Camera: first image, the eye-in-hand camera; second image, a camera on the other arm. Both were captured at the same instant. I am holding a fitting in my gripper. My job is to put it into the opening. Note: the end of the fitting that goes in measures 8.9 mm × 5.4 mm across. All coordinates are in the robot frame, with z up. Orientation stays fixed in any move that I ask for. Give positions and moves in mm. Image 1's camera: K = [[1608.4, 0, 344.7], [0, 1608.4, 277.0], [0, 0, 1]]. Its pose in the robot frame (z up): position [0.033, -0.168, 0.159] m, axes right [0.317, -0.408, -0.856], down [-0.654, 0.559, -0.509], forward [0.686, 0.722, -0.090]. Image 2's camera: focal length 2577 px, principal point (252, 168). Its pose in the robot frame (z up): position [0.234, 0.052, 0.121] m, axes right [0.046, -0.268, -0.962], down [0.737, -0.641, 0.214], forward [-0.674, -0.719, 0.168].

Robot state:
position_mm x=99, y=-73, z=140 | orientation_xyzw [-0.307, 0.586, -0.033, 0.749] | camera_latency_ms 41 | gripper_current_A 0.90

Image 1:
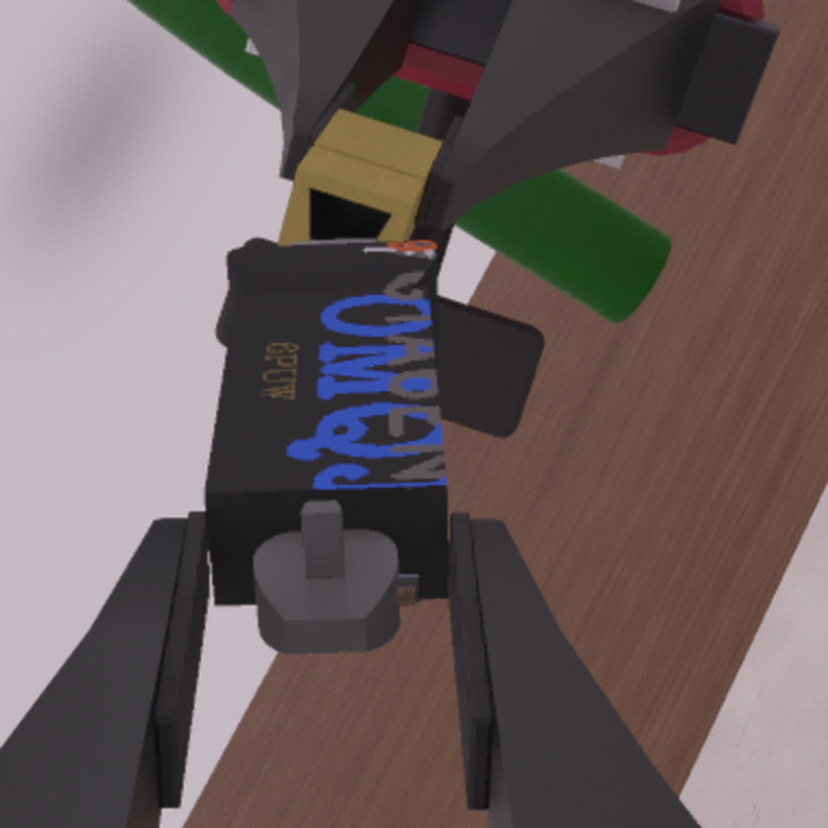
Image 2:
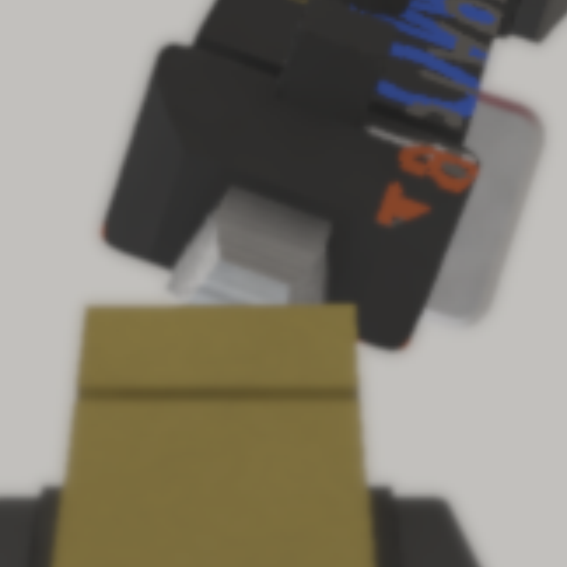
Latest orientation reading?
[-0.307, 0.586, -0.033, 0.749]
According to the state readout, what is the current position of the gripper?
x=99, y=-73, z=140
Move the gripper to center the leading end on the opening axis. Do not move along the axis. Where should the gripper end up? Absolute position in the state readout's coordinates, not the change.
x=98, y=-71, z=141
